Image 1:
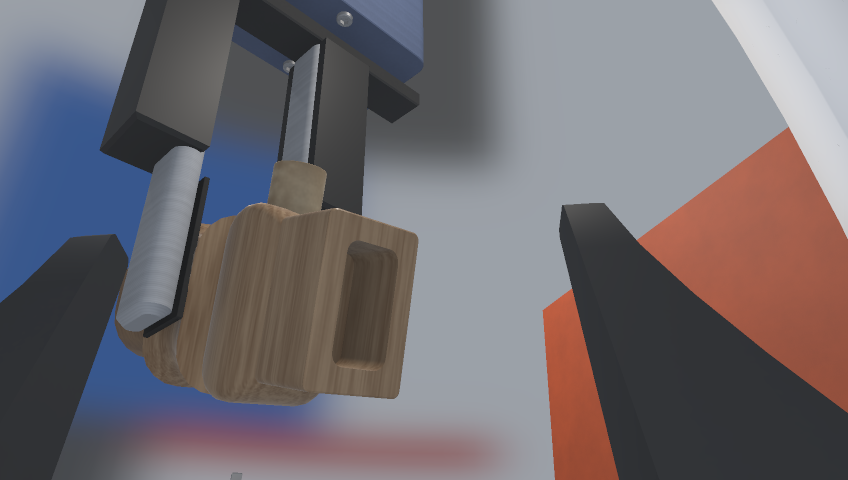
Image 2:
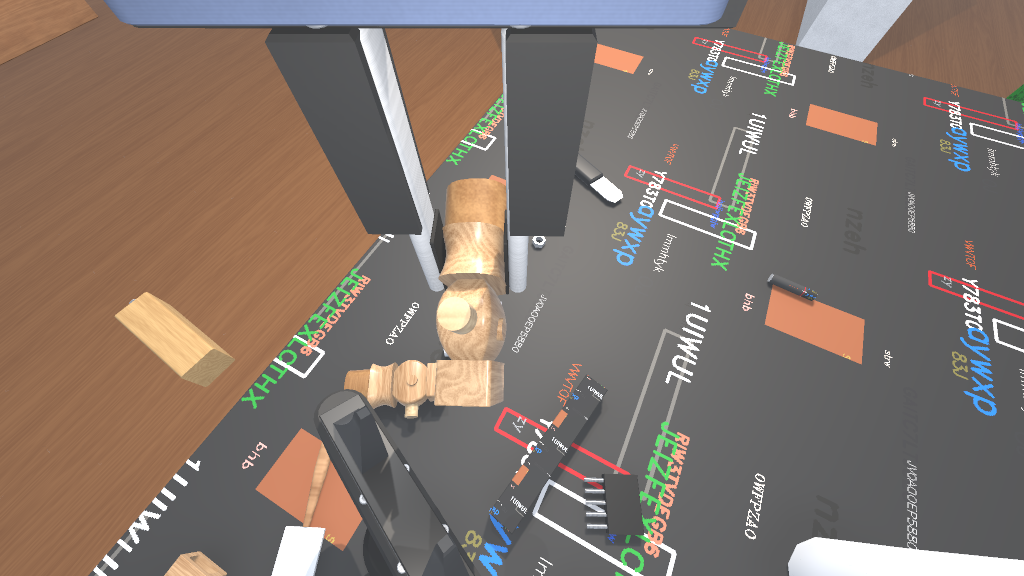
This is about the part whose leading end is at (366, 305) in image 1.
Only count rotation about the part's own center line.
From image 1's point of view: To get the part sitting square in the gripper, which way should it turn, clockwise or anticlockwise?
clockwise
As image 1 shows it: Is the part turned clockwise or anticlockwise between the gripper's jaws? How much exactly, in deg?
anticlockwise, 7.0 deg
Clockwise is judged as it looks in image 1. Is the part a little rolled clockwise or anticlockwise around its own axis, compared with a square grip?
anticlockwise
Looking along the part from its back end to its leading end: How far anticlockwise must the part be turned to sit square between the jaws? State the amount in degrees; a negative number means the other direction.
7.0
